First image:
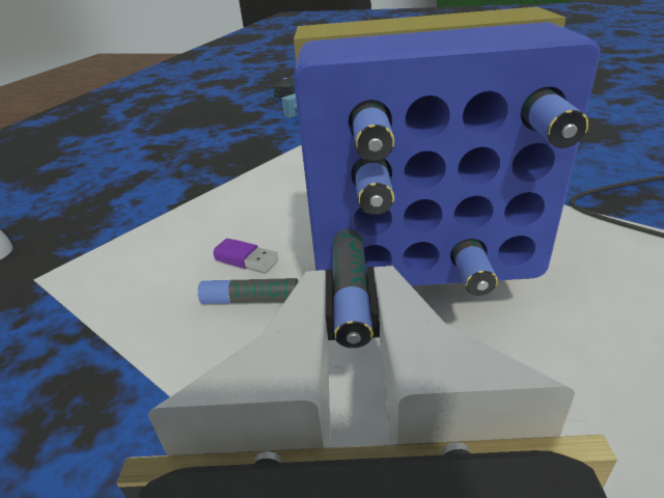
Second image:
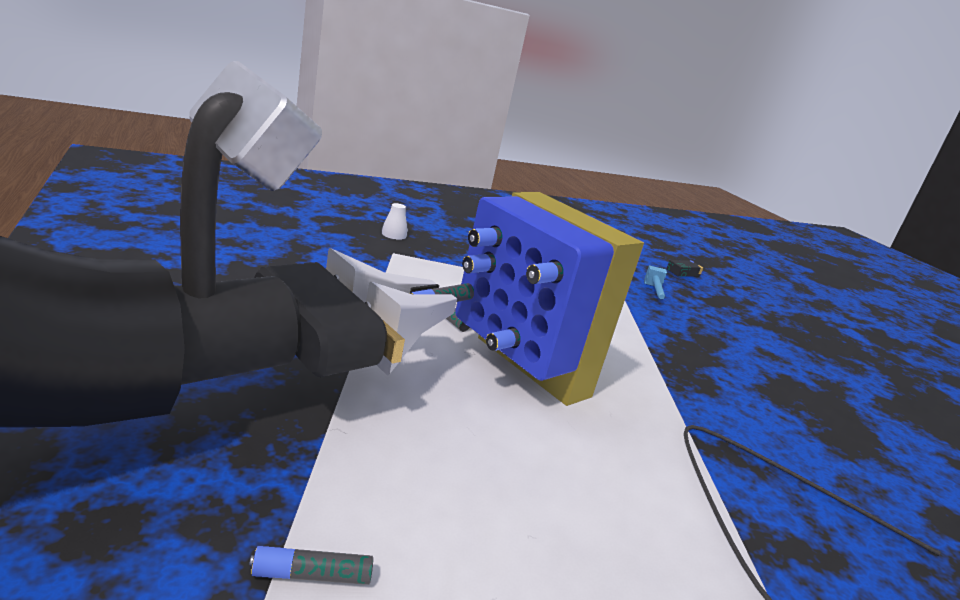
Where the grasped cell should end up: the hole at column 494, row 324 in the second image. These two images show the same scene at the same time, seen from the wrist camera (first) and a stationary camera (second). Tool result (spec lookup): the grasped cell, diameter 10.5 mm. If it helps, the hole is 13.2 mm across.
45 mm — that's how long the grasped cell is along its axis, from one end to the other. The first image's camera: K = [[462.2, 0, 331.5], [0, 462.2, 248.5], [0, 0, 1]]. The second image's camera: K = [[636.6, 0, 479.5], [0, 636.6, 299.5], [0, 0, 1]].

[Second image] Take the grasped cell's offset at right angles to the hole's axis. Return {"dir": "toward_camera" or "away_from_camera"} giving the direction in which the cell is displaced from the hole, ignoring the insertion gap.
{"dir": "away_from_camera"}

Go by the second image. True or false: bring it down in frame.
True
